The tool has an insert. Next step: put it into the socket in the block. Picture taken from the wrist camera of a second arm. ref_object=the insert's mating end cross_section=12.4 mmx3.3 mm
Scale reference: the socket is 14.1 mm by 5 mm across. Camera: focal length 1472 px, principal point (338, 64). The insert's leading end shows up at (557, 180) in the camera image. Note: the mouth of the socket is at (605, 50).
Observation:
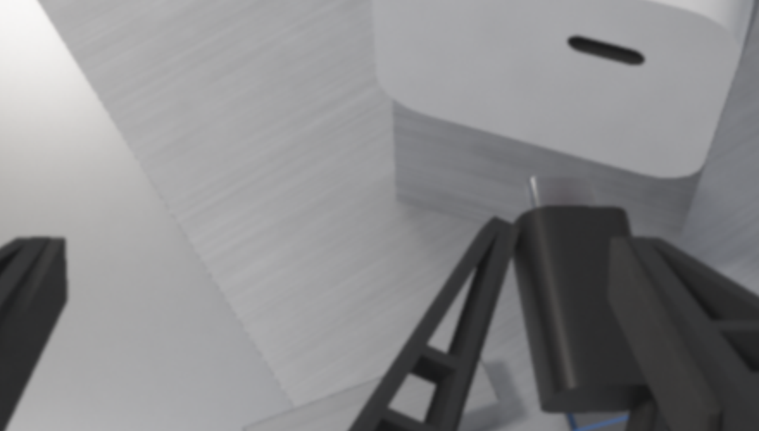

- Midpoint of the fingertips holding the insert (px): (589, 267)
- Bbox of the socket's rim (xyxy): [568, 36, 643, 64]
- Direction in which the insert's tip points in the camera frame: [-0.11, -0.85, 0.51]
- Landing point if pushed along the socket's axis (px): (598, 46)
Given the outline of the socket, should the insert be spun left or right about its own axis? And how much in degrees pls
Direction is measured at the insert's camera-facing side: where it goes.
19 degrees left
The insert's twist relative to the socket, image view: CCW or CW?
CW
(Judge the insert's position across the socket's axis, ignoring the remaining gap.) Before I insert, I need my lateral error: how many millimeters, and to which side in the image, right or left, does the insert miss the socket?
1.5 mm, left
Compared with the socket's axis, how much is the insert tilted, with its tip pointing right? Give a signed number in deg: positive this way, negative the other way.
-26
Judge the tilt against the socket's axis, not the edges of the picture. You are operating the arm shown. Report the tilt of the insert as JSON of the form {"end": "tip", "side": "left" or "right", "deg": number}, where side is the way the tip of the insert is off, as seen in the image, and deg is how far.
{"end": "tip", "side": "left", "deg": 26}
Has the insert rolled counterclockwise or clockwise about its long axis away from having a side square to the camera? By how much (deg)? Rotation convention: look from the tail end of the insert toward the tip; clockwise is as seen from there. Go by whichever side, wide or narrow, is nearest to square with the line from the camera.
28 degrees clockwise
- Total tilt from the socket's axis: 26 degrees
